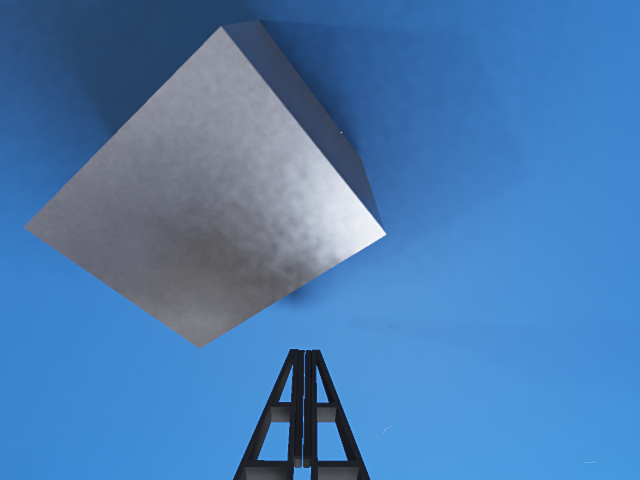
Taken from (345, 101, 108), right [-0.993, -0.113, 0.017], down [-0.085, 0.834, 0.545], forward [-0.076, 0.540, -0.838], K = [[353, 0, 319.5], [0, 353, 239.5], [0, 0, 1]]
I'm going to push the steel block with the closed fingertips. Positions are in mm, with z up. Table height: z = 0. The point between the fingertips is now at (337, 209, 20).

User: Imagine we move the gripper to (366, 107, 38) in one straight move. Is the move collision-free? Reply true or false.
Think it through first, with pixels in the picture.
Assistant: Path of the gripper's tip: (304, 354) to (182, 34)
Height above the table: 20 mm to 38 mm
After 37 mm, a finger hits the steel block at (233, 327).
Answer: false

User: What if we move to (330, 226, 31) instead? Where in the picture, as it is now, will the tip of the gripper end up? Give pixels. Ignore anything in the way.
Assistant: (318, 409)

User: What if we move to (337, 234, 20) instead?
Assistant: (299, 394)

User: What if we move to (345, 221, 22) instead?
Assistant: (280, 377)
